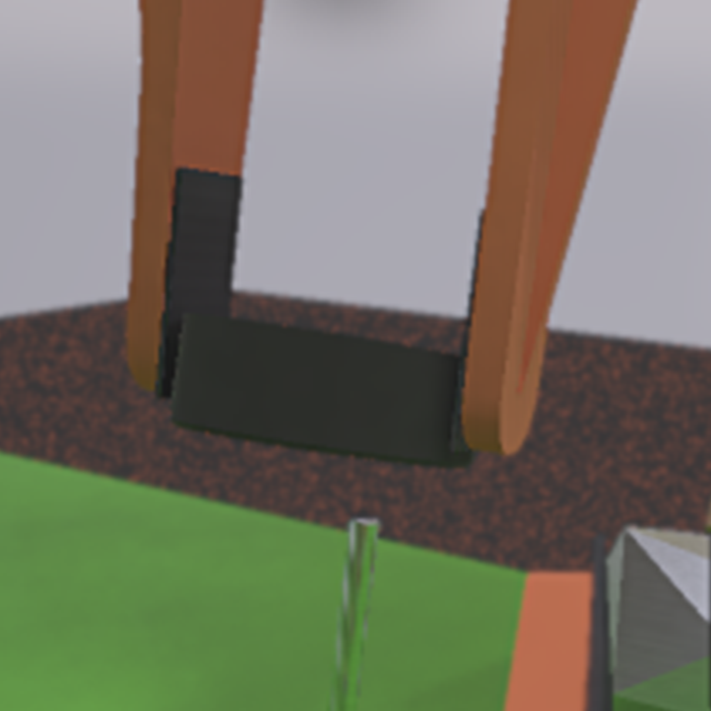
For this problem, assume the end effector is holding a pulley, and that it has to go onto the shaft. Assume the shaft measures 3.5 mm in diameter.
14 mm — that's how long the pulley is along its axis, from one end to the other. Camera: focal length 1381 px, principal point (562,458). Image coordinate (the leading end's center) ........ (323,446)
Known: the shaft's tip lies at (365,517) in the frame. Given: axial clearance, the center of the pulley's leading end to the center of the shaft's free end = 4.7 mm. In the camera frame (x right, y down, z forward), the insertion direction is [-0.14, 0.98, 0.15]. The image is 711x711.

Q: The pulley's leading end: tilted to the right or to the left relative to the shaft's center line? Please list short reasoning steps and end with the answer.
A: Leading end at (323,446)
10 mm back along its center line: (334,371)
If it were straight, that would be at (331,371)
The difference has a component of 2.5 px to the right
At about 7.68 px/mm, that's 2.5 / 7.68 = 0.3 mm
Its tail end leans asin(0.3 / 10) = 2° that way, so its leading end points to the left
Answer: left
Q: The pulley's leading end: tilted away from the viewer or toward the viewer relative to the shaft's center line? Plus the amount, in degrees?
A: toward, 7°
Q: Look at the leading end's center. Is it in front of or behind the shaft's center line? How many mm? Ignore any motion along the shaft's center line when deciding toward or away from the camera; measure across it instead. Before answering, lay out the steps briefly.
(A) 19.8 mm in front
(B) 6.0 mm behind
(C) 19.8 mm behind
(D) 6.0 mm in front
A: Leading end at (323,446), shaft at (365,517)
Gap along the axis ≈ 4.7 mm
Pushed straight on, it lands at (319,480)
Its miss has a component of 31.5 px away from the viewer
Scale that way ≈ 1.59 px/mm
Offset = 31.5 / 1.59 = 19.8 mm
Answer: C
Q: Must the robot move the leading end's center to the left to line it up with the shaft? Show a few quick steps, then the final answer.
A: Leading end at (323,446), shaft at (365,517)
Gap along the axis ≈ 4.7 mm
Pushed straight on, it lands at (319,480)
Its miss has a component of 49.6 px to the left
Scale that way ≈ 7.99 px/mm
Offset = 49.6 / 7.99 = 6.2 mm
Answer: no
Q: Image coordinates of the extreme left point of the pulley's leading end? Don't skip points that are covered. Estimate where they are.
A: (169,423)
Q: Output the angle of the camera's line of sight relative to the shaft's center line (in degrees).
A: 78°
